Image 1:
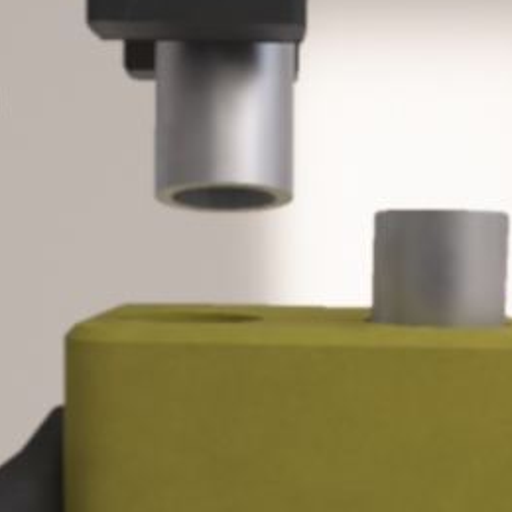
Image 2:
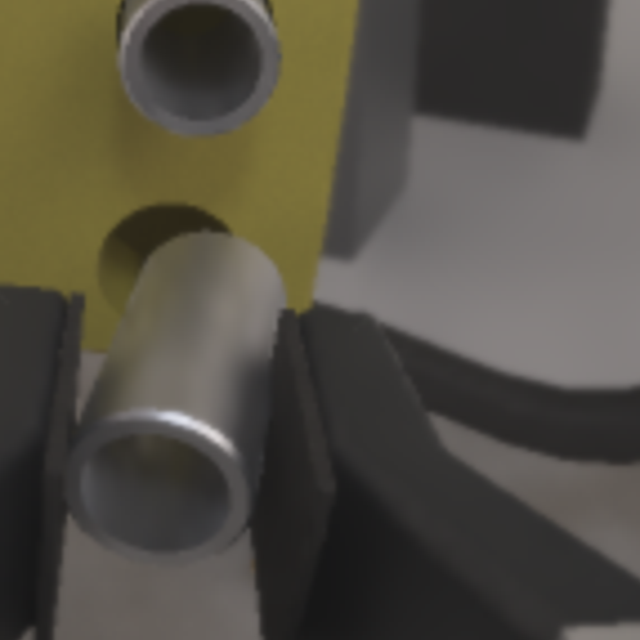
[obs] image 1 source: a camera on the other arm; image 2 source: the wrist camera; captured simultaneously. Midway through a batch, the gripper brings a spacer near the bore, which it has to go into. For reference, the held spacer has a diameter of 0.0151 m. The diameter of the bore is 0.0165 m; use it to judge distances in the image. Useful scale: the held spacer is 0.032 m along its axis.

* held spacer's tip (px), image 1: [224, 198]
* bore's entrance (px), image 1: [191, 317]
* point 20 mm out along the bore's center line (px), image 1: [193, 137]
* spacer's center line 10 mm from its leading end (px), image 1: [224, 107]
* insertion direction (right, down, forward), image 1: [-0.02, 0.99, 0.11]
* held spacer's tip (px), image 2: [210, 299]
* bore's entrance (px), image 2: [170, 270]
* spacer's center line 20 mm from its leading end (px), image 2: [179, 410]
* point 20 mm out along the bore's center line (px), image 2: [172, 364]
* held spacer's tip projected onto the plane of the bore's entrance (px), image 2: [205, 243]
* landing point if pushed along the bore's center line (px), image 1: [222, 320]
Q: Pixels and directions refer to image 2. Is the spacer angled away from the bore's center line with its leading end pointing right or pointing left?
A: right
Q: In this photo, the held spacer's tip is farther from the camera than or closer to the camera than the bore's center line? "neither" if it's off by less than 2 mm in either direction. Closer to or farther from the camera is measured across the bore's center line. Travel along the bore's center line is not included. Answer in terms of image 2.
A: closer
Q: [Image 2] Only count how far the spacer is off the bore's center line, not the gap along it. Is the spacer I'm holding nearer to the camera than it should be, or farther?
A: It's nearer than it should be.
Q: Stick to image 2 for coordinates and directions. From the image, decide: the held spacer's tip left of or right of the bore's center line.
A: right
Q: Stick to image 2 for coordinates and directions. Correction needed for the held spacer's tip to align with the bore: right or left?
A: left
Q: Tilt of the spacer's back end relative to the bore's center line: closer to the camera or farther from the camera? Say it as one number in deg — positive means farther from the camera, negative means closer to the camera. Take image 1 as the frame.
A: 10
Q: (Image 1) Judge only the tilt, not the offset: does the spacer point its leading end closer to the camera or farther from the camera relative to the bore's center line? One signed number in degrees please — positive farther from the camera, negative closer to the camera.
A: -10
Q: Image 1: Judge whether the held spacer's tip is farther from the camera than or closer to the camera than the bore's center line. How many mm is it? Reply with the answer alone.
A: 3.7 mm closer
